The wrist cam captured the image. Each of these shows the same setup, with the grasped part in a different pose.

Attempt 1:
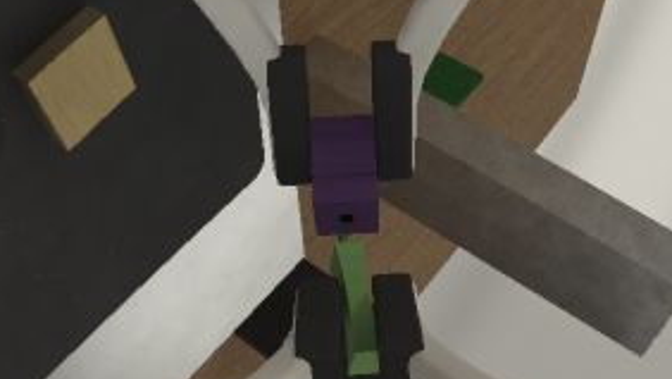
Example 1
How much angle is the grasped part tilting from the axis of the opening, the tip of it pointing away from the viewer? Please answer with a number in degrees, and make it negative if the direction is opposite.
10
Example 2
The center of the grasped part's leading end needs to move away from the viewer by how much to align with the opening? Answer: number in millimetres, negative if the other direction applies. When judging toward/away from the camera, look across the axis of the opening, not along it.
-5.8
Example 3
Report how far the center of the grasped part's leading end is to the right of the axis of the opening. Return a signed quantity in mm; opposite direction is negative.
-1.1
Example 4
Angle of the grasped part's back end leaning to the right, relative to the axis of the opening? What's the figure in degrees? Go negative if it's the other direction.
7
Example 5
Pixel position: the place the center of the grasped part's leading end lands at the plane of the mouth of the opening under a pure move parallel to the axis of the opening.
(342, 230)

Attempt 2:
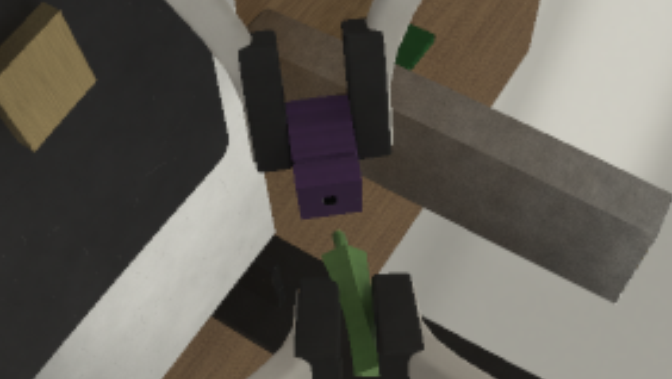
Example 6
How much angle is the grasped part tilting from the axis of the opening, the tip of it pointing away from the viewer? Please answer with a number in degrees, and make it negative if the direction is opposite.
-3
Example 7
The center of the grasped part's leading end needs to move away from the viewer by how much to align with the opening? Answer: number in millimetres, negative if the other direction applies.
-4.5
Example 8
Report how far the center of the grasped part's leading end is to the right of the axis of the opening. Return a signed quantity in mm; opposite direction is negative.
0.6
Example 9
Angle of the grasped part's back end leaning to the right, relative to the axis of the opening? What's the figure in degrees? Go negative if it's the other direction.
7
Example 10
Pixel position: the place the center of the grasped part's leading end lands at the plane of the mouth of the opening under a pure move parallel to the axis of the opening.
(334, 208)

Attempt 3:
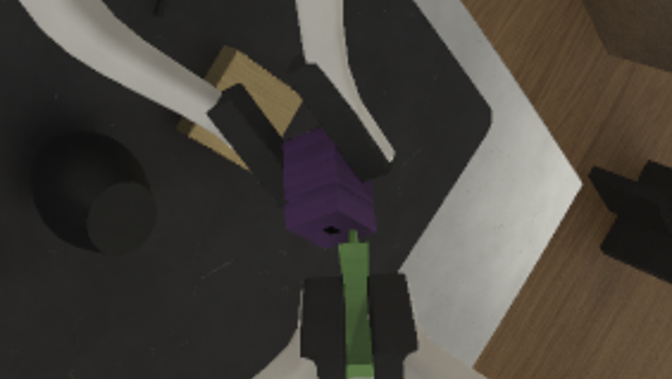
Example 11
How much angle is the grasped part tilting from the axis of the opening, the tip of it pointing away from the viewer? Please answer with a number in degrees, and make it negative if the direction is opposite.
3
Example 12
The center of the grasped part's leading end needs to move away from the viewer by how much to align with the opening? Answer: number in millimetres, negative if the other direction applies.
0.6
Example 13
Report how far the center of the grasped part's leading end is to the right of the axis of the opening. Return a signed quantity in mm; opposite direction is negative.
4.9
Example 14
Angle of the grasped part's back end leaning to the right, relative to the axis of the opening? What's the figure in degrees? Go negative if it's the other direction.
-1
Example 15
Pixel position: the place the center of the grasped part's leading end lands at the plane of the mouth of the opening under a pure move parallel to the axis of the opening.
(352, 228)
